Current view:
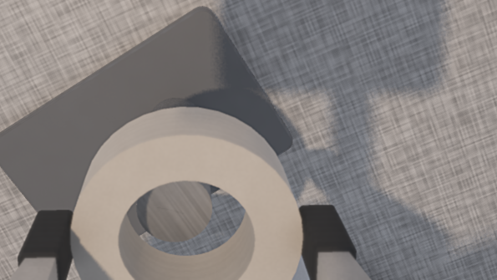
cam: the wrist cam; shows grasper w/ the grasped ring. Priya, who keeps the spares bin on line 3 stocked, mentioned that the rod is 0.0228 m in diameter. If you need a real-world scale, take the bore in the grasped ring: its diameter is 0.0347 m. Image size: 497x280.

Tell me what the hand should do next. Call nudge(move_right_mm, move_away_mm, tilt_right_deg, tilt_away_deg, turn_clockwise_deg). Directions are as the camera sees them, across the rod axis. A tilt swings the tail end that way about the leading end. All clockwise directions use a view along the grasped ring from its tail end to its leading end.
nudge(-3.4, 6.0, 0, 0, 0)
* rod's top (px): (174, 209)
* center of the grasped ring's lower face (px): (185, 203)
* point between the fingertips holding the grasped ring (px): (186, 227)
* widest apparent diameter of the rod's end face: 76 px
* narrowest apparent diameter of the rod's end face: 67 px
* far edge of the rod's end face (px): (174, 242)
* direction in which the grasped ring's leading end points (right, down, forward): [0.00, -0.27, 0.96]
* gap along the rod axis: 6.9 mm
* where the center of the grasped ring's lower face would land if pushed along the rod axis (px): (185, 190)
